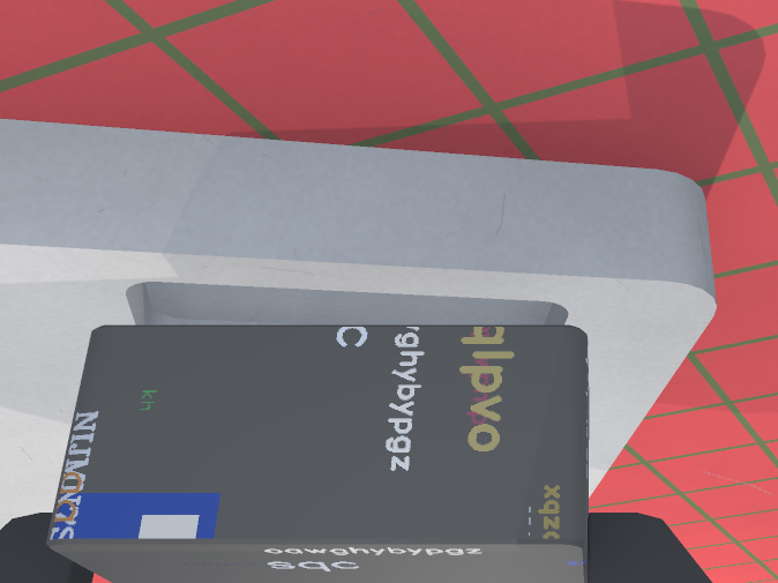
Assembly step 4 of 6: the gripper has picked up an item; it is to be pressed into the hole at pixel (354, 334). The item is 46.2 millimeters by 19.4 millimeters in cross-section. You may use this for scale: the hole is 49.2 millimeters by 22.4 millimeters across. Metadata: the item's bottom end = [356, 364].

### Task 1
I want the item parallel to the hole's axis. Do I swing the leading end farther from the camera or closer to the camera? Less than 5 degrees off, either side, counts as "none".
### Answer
none
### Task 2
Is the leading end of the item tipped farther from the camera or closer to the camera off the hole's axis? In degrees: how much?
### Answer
closer, 1 degree
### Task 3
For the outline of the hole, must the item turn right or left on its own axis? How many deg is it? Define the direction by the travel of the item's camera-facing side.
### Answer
right, 12 degrees
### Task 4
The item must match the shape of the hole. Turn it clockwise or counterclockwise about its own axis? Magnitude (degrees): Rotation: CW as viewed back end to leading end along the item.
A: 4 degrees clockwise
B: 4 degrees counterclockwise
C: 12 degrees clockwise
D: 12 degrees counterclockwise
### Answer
C
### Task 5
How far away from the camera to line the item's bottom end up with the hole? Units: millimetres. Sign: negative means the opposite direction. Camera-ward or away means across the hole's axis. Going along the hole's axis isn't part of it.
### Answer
20.0
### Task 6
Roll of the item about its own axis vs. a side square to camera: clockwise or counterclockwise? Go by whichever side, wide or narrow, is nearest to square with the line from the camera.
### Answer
counterclockwise
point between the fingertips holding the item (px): [342, 519]
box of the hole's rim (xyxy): [120, 279, 573, 378]
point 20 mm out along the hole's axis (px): [346, 496]
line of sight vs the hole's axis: 65 degrees
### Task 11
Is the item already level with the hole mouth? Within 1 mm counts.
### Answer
no
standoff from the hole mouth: 12.5 mm
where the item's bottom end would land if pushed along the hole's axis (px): [361, 253]
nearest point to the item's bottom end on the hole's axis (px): [349, 433]
